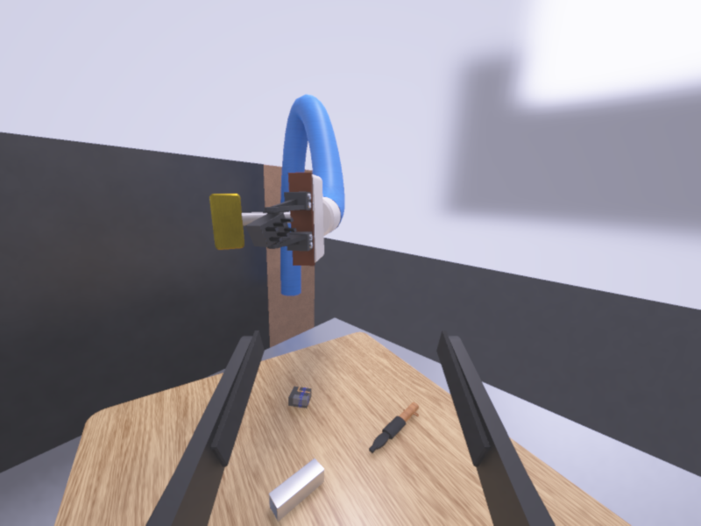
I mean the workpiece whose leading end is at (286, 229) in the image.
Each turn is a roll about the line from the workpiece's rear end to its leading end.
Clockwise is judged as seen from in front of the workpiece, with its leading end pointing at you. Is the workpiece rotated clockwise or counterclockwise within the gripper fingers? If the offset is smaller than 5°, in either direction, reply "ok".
Counterclockwise
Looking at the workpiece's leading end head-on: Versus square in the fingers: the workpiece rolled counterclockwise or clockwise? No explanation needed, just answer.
Counterclockwise
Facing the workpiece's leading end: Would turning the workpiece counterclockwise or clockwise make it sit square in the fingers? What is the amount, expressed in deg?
20° clockwise
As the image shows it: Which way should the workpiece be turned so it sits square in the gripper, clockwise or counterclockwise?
Clockwise
